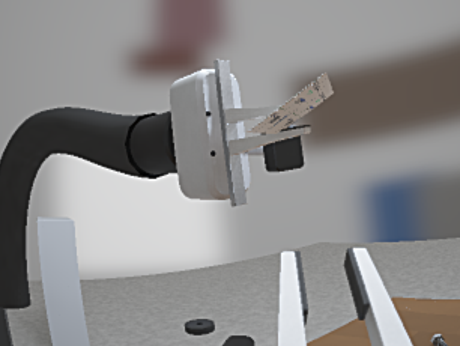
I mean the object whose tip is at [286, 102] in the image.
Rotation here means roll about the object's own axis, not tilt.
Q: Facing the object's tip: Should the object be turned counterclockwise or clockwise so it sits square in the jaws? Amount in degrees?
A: Clockwise, 28 deg

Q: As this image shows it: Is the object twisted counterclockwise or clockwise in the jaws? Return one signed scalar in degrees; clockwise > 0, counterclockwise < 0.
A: -28
